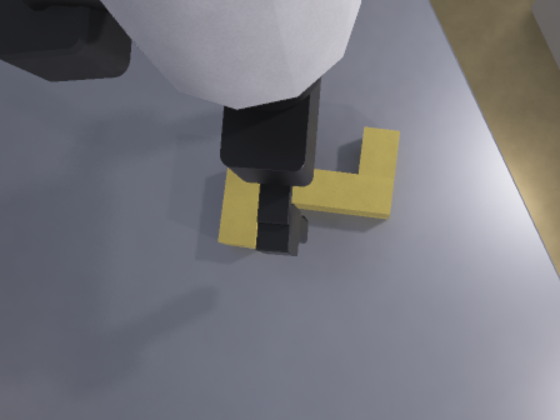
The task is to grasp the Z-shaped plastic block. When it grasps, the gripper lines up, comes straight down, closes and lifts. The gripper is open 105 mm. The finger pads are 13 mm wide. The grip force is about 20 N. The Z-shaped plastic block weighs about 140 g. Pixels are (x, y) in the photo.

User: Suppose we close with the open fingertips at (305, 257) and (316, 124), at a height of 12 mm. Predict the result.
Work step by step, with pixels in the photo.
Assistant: Way in: clear.
The fingers overlap it by 17 mm from their tips.
Width at the pads: 27 mm
Once gripped, the pads press on it head-on.
Weight: about 140 g
Center of mass: (311, 189), 1 mm horizontally from the middle of where it's gripped
The pads can hold that.
Answer: It's held firmly, and lifts cleanly.
